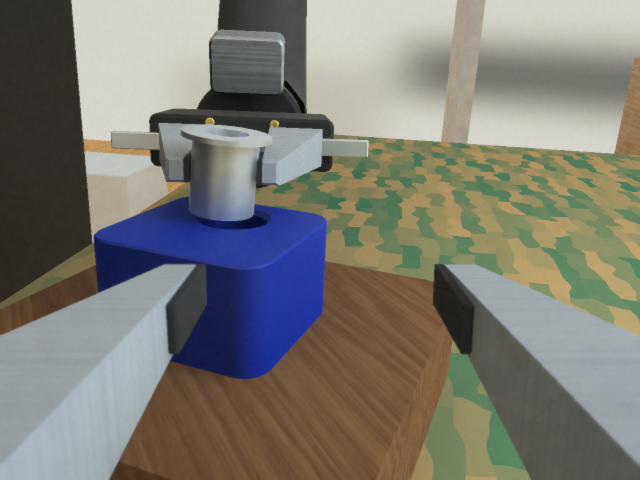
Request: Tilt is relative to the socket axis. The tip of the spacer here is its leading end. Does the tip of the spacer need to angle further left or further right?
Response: Further right
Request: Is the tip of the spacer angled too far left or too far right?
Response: Too far left
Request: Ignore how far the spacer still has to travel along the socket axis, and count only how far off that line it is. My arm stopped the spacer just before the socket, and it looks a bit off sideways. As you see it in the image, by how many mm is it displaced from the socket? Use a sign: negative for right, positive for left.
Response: +5.0 mm
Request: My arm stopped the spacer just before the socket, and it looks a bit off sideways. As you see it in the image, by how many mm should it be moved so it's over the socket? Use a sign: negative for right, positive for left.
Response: -5.0 mm
